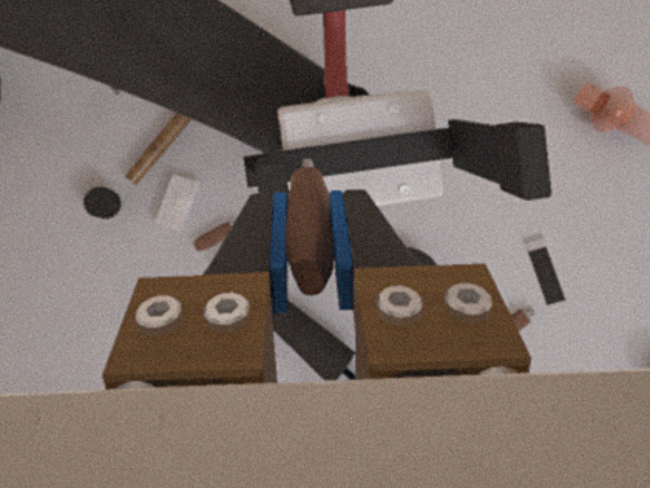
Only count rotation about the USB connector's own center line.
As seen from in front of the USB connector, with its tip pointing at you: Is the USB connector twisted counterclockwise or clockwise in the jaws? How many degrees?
18° clockwise

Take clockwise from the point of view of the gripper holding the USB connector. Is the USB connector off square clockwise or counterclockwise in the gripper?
Counterclockwise

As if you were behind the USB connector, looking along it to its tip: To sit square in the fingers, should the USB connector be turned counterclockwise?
No

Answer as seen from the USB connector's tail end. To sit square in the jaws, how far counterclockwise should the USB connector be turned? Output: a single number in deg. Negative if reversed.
-18
